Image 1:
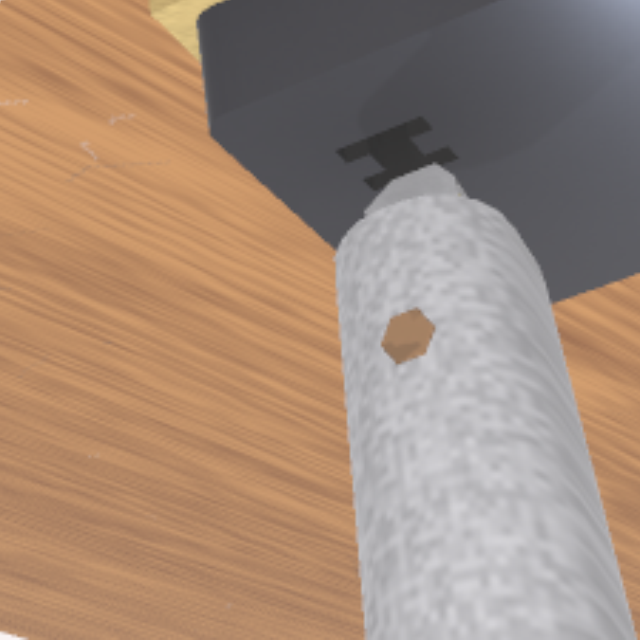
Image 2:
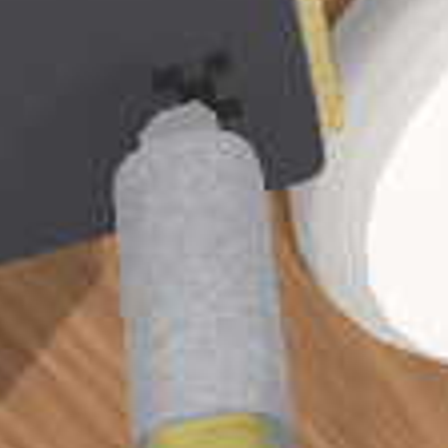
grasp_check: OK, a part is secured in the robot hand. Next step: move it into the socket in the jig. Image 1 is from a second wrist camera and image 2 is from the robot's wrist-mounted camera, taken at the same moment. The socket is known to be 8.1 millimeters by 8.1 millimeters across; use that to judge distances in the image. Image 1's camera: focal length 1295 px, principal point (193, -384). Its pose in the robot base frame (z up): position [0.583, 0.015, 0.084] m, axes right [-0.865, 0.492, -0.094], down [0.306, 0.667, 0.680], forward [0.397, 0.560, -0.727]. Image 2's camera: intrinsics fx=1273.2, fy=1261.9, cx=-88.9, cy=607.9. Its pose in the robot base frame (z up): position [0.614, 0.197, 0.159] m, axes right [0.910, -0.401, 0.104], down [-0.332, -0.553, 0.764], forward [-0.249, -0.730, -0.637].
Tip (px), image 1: (424, 187)
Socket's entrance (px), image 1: (397, 154)
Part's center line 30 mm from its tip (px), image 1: (490, 572)
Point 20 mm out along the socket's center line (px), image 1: (458, 408)
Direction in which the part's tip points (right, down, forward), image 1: [0.03, -0.38, 0.92]
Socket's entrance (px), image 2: (196, 94)
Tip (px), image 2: (182, 118)
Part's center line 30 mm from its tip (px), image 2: (206, 364)
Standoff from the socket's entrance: 3.5 mm
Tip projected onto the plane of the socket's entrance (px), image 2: (181, 98)
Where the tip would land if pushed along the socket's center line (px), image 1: (414, 148)

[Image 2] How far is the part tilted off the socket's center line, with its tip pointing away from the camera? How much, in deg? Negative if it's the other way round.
-16

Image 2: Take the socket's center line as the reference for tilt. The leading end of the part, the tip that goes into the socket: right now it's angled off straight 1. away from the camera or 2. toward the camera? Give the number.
2

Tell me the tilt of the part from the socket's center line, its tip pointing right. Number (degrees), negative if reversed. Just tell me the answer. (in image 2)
-2

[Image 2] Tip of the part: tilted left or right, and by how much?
Left by 2°

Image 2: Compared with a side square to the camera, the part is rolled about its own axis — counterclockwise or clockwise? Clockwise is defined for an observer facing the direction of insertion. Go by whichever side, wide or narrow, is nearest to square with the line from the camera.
Counterclockwise
